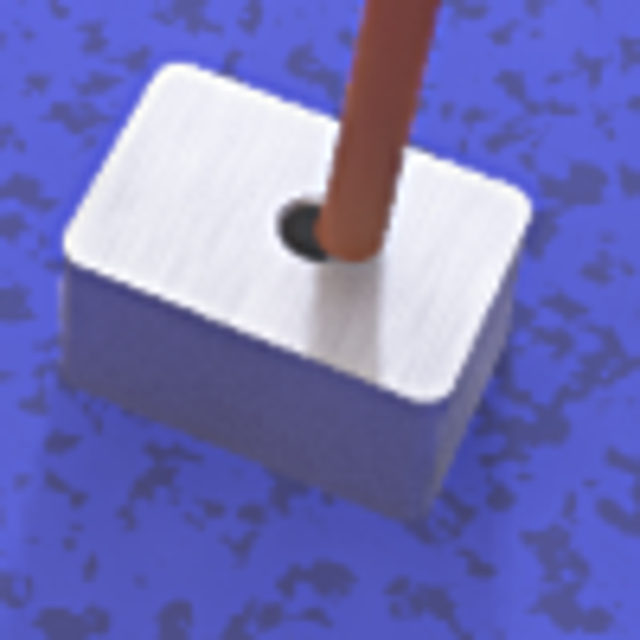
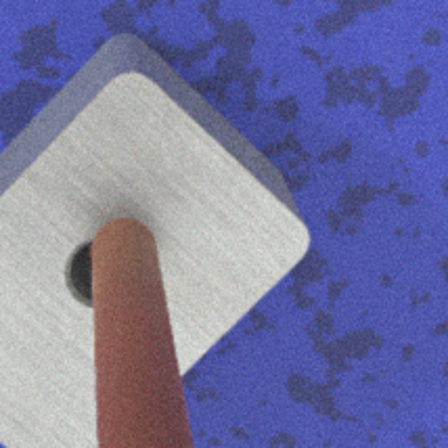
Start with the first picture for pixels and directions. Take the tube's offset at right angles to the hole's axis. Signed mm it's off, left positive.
-4.5 mm
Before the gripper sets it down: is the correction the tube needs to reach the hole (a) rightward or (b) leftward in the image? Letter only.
b
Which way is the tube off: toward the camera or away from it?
Toward the camera, 0.8 mm.
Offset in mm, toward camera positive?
0.8 mm
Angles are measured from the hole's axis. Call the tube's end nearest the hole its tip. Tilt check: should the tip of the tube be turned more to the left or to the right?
right
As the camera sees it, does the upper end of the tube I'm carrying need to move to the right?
No
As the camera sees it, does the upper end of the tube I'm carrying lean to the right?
Yes
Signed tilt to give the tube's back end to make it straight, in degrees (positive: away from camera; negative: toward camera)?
-2°
